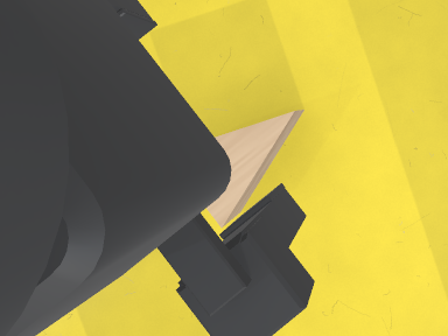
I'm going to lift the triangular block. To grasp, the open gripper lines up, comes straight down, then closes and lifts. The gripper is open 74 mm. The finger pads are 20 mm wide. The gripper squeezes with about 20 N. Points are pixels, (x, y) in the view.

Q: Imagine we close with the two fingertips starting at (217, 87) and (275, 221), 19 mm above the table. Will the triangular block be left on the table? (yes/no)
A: no
